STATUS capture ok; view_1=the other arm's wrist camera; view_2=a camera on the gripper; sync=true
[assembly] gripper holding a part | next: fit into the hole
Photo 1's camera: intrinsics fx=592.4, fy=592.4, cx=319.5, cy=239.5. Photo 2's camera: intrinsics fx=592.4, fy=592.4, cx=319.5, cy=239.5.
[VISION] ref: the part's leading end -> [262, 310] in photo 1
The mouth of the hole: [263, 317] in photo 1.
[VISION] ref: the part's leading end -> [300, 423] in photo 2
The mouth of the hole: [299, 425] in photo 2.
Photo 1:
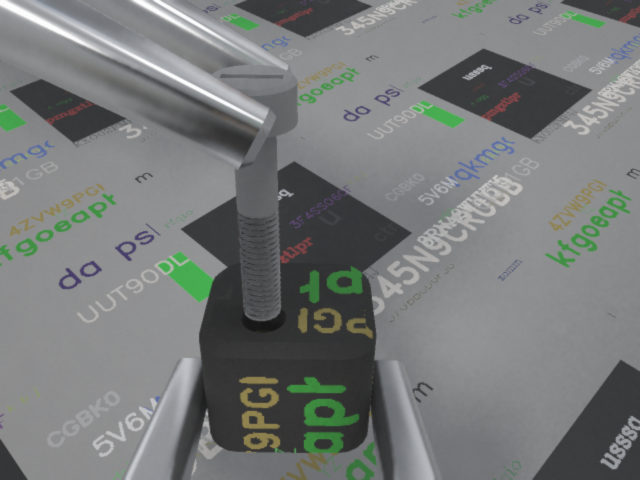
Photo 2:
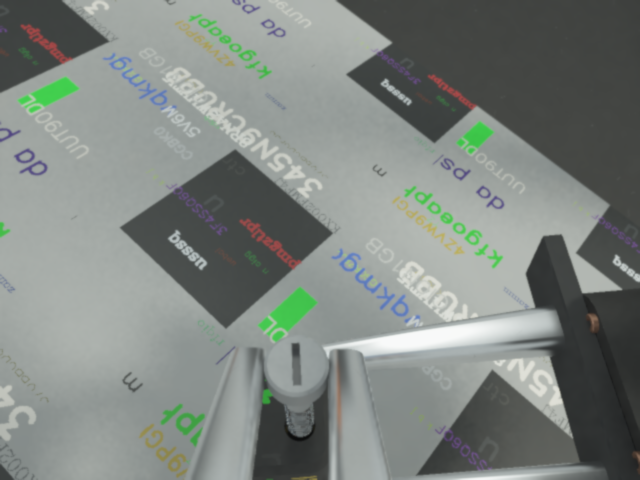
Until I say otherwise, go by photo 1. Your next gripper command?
It's lined up and straight, so slide it straight in.

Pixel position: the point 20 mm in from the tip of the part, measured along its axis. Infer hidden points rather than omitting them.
[257, 198]

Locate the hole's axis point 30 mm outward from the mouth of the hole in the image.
[256, 143]

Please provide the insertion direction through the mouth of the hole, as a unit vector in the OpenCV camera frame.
[-0.02, 0.85, 0.53]

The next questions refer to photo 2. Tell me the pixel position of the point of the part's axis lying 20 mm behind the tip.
[298, 395]

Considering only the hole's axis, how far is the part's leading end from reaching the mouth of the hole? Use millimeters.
2 mm

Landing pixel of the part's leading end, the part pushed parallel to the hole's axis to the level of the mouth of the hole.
[300, 425]

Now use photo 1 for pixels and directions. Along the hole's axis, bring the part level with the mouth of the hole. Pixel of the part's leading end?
[262, 318]

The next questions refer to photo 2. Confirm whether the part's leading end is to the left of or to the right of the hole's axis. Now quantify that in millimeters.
0 mm
